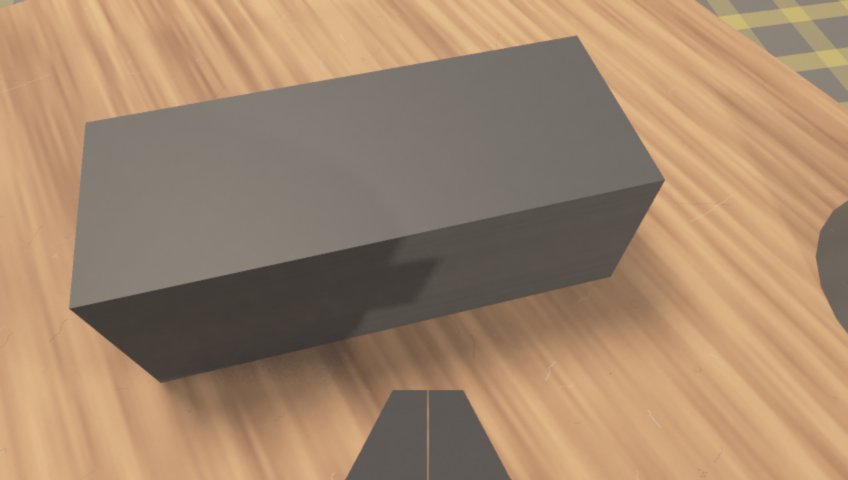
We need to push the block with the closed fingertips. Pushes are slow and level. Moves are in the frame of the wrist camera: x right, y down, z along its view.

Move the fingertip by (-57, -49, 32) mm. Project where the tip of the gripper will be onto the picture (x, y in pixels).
(211, 195)

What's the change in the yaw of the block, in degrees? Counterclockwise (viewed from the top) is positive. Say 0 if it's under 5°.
-28

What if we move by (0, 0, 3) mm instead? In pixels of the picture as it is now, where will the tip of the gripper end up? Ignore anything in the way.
(427, 415)

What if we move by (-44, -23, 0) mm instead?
(213, 310)
